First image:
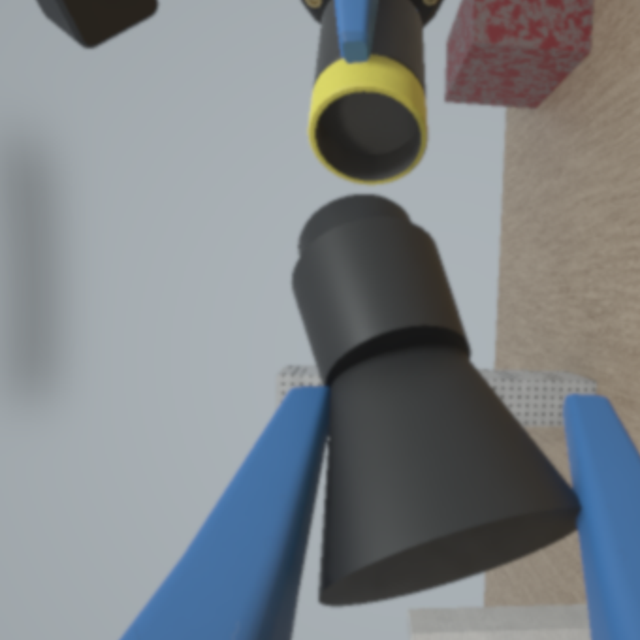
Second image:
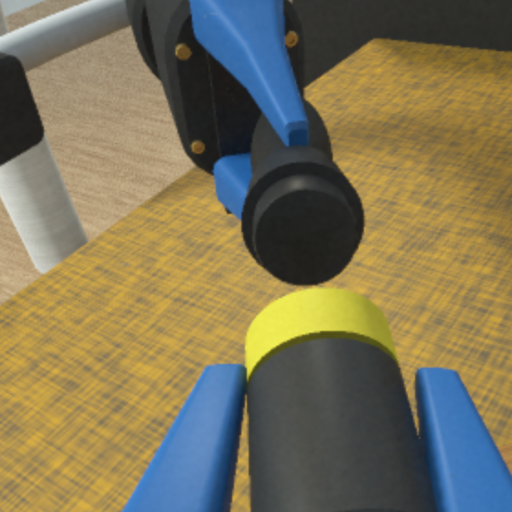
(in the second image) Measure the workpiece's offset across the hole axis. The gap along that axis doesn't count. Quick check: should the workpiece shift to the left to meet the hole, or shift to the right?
It should shift to the left.

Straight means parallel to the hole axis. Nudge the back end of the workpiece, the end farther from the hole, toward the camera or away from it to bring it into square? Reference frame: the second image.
Toward the camera

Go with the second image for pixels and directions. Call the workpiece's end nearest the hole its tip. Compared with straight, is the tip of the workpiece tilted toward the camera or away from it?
The tip is tilted 15° toward the camera.

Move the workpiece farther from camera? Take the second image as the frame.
Yes
